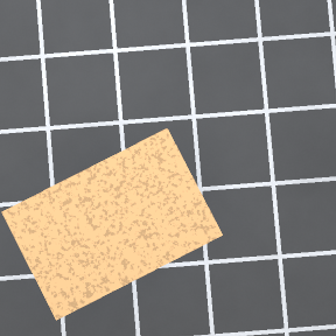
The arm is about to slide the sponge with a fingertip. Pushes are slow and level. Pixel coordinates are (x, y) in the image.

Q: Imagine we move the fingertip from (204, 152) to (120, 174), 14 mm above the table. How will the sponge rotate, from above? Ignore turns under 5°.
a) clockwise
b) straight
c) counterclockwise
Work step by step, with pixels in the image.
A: In the image, it goes mostly left.
The center of mass is at (111, 226).
The push's line passes above the center of mass.
Pushing left, above the center of mass, turns it counterclockwise.
Answer: c
